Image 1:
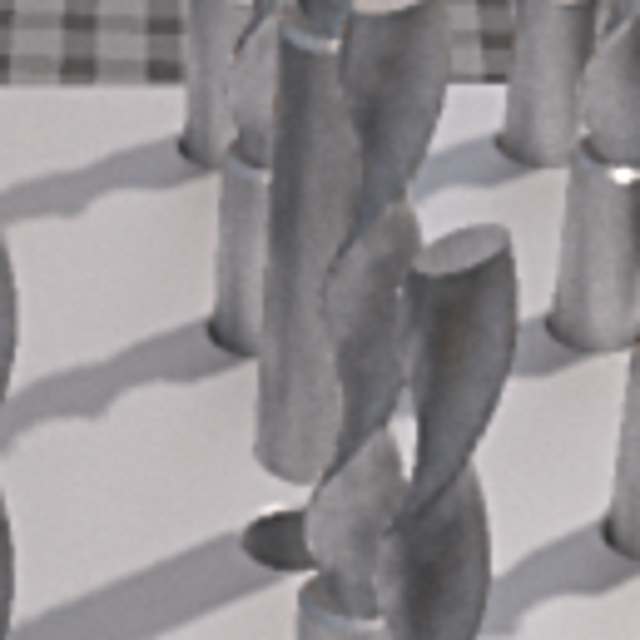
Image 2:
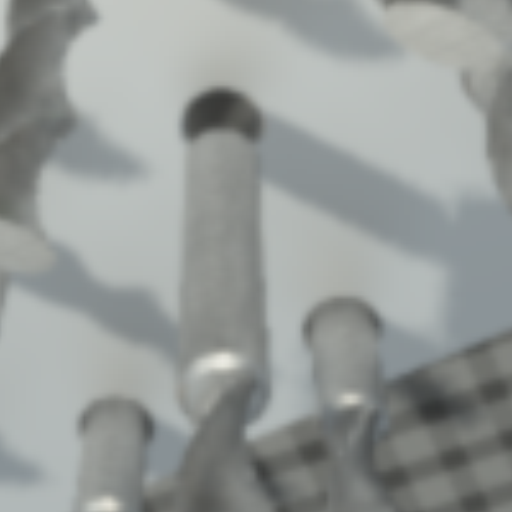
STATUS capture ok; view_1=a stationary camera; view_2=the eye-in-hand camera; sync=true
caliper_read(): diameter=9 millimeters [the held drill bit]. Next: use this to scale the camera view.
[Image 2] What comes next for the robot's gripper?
It's lined up and straight, so push it straight in.
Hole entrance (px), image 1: (293, 537)
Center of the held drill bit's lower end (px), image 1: (300, 460)
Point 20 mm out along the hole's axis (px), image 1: (304, 366)
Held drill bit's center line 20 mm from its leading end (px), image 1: (312, 284)
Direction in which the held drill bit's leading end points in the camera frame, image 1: [-0.07, 0.75, 0.66]
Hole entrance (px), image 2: (221, 126)
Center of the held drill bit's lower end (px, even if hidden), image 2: (221, 158)
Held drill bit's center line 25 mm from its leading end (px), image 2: (222, 269)
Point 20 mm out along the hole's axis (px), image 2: (221, 204)
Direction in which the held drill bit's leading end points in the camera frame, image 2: [-0.02, -0.44, 0.90]
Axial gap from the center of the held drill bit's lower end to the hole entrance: 9.2 mm
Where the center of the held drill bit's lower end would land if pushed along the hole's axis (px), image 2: (221, 124)
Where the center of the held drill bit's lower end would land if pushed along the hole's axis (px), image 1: (295, 538)
